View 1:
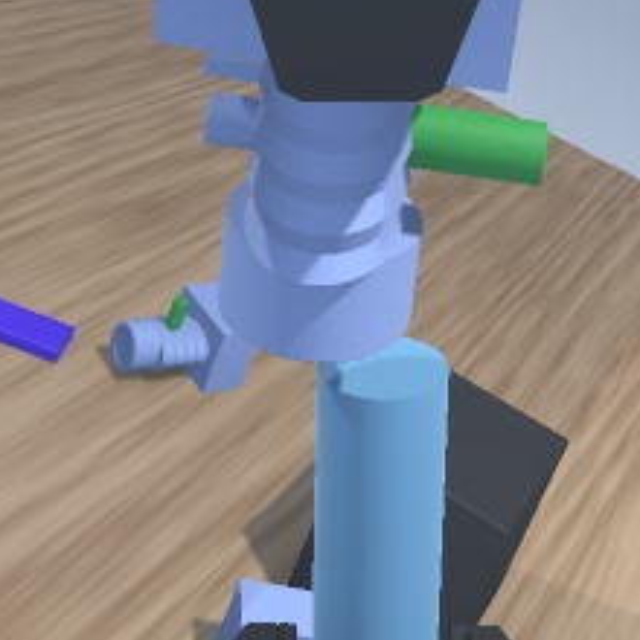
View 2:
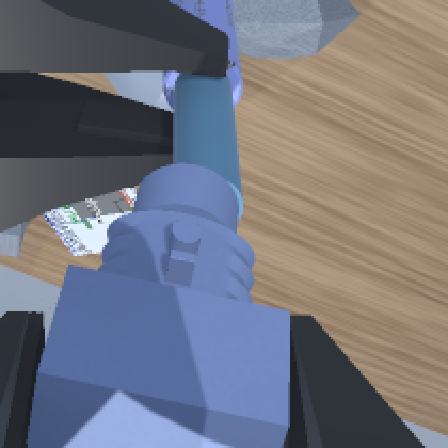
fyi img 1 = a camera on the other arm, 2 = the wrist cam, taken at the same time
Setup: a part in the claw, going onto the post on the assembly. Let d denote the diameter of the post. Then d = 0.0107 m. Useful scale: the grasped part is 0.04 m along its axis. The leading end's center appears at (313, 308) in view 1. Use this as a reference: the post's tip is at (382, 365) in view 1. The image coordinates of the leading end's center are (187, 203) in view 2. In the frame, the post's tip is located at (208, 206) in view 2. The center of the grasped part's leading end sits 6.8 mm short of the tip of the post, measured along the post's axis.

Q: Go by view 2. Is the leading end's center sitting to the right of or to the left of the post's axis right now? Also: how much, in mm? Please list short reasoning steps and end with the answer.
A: Leading end at (187, 203), post at (208, 206)
Gap along the axis ≈ 6.8 mm
Pushed straight on, it lands at (186, 174)
Its miss has a component of 20.6 px left
Scale that way ≈ 6.62 px/mm
Offset = 20.6 / 6.62 = 3.1 mm
So: 3.1 mm left

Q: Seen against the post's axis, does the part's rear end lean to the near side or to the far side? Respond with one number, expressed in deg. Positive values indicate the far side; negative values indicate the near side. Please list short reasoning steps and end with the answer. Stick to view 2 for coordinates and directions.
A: If it were straight, the part would be seen about 38° from end-on
It's seen about 43° from end-on
Its rear end leans 43 - 38 = 5° to the far side, so its leading end points to the near side
So: +5

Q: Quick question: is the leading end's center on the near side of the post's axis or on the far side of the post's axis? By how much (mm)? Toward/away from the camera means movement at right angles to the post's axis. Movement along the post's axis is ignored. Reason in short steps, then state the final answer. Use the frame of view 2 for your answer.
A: View 2: leading end at (187, 203), post at (208, 206)
View 1: leading end at (313, 308), post at (382, 365)
Let g be the gap along the axis, d the offset away from view 2's camera, and s the offset to the right in view 2
s ≈ -3.1 mm
In view 2 it looks -0.5 mm out along the axis: 0.61 g + 0.79 d + 0.01 s = -0.5
In view 1 it looks 4.1 mm out along the axis: 0.88 g + 0.07 d + 0.47 s = 4.1
Solving: g = 6.8 mm, d = -5.8 mm
So: 5.8 mm to the near side

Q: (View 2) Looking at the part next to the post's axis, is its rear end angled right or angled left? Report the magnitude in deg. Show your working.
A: Leading end at (187, 203)
30 mm back along its center line: (158, 388)
If it were straight, that would be at (189, 373)
The difference has a component of 31.8 px left
At about 8.73 px/mm, that's 31.8 / 8.73 = 3.6 mm
Its rear end leans asin(3.6 / 30) = 7° that way, so its leading end points right
So: 7° left

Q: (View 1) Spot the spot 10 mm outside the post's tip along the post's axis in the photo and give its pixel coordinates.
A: (386, 250)

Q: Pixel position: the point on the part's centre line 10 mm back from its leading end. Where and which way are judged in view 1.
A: (328, 192)

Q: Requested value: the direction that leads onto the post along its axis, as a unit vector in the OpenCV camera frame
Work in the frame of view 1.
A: [-0.03, 0.98, 0.22]

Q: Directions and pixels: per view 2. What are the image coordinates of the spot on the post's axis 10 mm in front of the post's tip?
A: (210, 252)

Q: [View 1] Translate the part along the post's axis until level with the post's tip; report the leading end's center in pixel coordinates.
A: (312, 388)
